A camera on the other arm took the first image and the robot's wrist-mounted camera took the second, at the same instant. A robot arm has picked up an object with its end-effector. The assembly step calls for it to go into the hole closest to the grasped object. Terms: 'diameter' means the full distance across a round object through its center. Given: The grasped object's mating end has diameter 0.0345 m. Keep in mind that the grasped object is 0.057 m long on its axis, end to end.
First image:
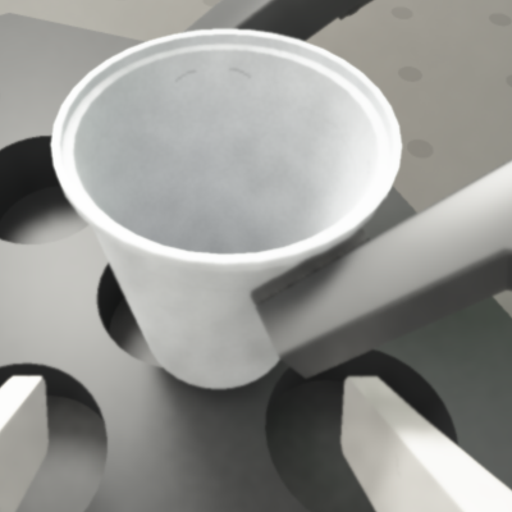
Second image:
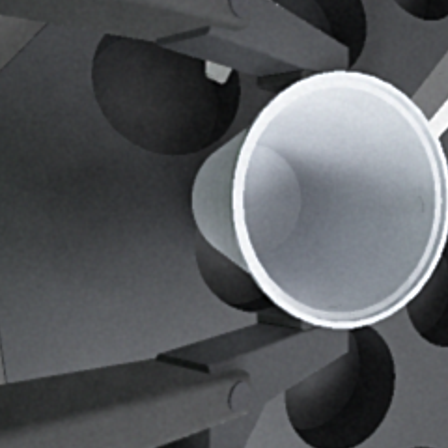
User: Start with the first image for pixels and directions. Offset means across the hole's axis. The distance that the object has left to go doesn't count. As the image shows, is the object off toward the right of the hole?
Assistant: Yes
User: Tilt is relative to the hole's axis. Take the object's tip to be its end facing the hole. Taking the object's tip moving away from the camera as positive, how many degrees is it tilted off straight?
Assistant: -3°
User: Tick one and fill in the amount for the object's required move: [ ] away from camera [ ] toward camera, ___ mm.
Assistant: Away from camera, 10.5 mm
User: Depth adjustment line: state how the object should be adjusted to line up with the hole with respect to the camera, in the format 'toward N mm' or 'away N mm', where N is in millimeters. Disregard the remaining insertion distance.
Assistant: away 10.5 mm
